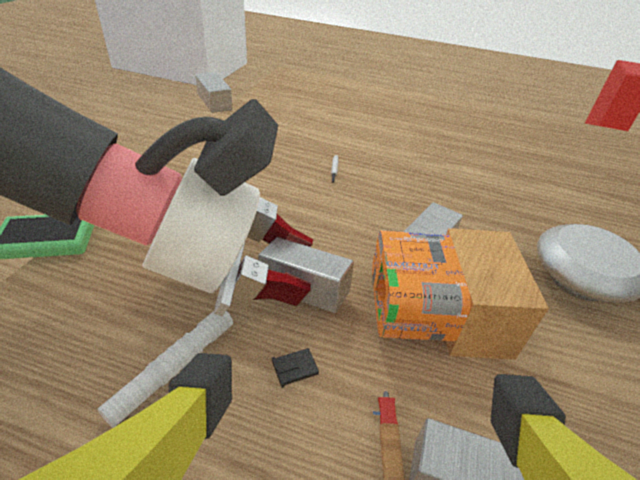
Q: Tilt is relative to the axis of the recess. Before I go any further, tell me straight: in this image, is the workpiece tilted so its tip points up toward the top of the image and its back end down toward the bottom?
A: No
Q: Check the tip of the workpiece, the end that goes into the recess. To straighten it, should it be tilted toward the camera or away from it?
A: Away from it
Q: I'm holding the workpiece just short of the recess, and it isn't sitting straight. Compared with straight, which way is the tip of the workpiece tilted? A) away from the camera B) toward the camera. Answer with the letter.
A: B
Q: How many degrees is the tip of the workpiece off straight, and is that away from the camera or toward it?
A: 19°, toward the camera
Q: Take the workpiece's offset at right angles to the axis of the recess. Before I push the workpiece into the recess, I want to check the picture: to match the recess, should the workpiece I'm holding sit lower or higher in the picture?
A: lower
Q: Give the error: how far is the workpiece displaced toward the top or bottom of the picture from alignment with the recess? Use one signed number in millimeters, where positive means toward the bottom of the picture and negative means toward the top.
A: -1 mm
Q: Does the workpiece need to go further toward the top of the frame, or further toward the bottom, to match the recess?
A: Further toward the bottom
